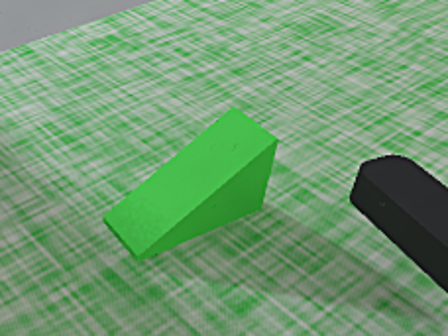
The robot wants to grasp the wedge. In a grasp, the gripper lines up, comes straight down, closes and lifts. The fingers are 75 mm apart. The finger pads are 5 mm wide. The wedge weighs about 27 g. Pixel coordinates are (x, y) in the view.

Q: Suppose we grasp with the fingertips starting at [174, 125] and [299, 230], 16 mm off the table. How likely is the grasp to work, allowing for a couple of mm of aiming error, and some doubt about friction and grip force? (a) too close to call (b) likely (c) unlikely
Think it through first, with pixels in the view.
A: Way in: clear.
The fingers overlap it by 15 mm from their tips.
Width at the pads: 24 mm
Once gripped, the pads press on it head-on.
Weight: about 27 g
Center of mass: [203, 185], 11 mm horizontally from the middle of where it's gripped
The pads can hold that.
Answer: b
